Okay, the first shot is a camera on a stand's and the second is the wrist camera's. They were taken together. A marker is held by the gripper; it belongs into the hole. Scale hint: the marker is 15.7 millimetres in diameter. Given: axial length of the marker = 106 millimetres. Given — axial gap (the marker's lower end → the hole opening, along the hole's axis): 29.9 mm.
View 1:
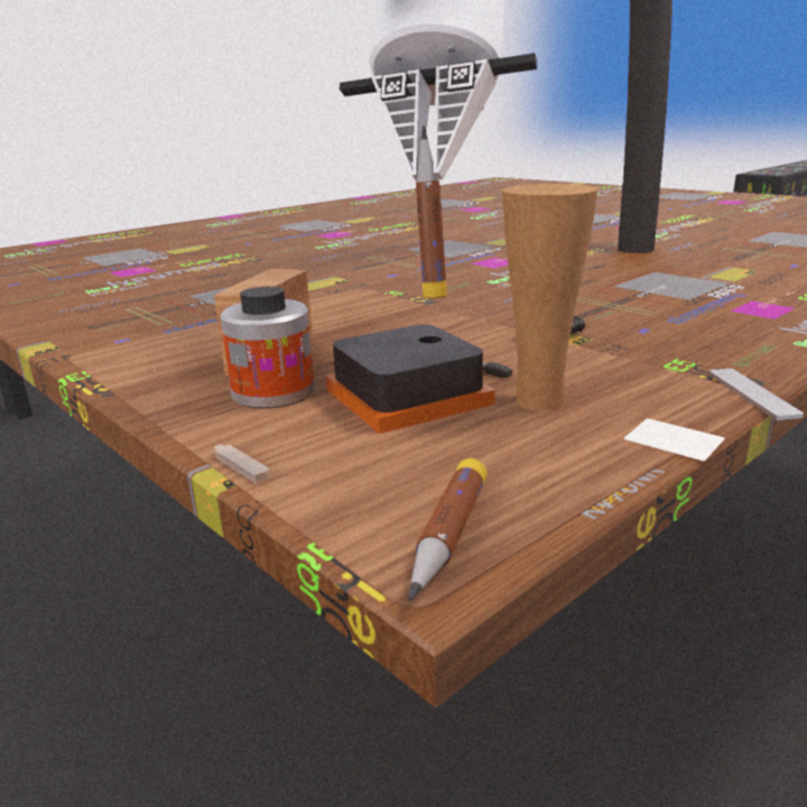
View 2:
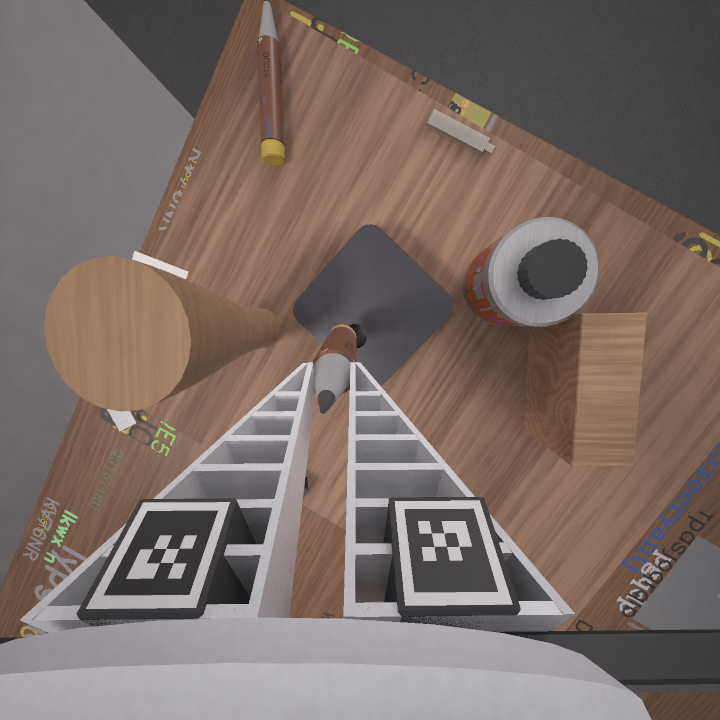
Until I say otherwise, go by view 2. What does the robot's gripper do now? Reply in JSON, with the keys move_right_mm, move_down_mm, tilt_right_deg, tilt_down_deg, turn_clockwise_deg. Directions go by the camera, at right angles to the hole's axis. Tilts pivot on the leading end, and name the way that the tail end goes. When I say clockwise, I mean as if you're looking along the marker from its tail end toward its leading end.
{"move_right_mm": 4.1, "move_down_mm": 0.2, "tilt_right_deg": -5, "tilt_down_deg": -6, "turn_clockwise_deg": 0}

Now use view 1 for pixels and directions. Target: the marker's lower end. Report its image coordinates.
[435, 296]

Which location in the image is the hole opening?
[430, 339]

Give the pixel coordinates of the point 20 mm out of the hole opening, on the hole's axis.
[429, 311]

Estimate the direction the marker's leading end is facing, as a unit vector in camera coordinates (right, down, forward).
[0.08, 0.96, 0.27]

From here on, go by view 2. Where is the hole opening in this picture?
[354, 336]

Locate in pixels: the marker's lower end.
[342, 338]

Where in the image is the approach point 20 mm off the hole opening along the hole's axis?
[351, 338]

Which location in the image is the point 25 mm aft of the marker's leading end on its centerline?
[340, 346]

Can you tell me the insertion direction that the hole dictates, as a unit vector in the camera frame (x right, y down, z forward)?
[0.07, -0.12, 0.99]

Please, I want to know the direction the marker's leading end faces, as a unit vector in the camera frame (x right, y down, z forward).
[-0.01, -0.22, 0.97]

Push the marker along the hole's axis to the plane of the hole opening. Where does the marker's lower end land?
[348, 336]

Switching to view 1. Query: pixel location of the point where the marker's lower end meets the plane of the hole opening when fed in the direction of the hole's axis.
[435, 340]

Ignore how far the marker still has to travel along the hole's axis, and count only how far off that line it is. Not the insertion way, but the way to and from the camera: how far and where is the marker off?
1.4 mm too close to the camera

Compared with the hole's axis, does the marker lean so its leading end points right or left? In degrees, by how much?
right, 3°

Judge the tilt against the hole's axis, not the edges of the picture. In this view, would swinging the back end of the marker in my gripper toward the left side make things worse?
Yes
